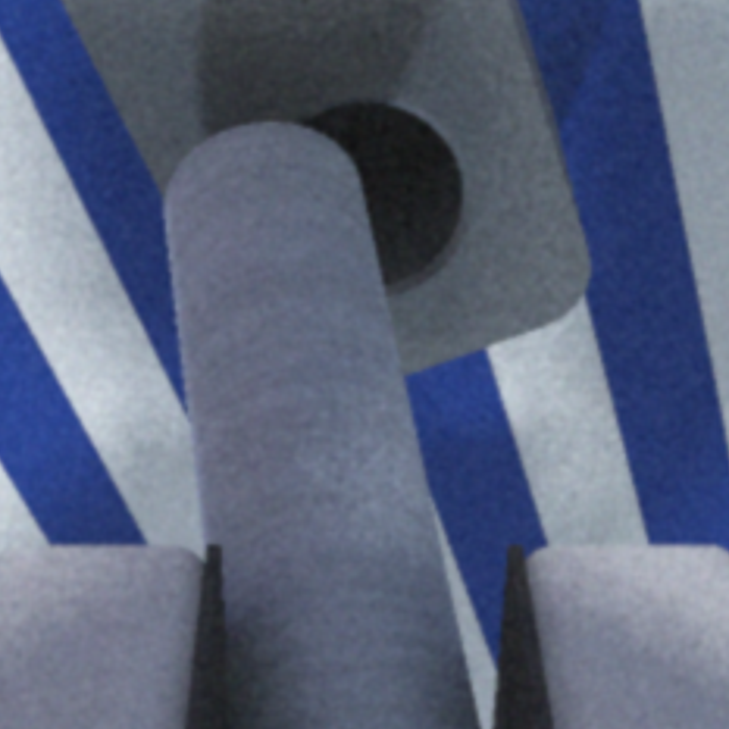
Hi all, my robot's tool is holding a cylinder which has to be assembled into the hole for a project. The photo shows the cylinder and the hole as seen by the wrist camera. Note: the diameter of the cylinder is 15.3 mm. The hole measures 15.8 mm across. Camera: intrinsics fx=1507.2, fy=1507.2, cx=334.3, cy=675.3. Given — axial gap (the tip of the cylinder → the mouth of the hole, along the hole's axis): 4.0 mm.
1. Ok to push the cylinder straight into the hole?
No. Tilt the cylinder's back end 8° left and 14° closer to the camera, pivoting on its tip. Move the cylinder 8 mm right and 1 mm farther from the camera. Then push it straight in.
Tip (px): (263, 206)
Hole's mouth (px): (365, 203)
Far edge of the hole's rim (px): (361, 291)
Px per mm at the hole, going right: 12.5
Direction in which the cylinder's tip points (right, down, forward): [-0.14, -0.84, 0.52]
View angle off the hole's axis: 26°
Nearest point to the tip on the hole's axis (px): (365, 226)
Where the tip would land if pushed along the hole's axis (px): (265, 182)
